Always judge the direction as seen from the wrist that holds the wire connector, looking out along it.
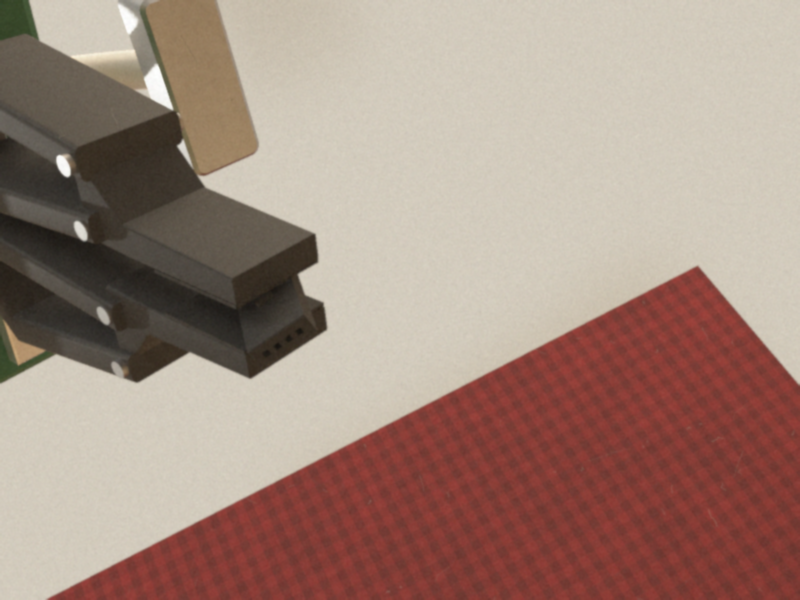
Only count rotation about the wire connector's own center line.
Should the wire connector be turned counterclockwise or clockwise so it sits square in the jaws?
counterclockwise
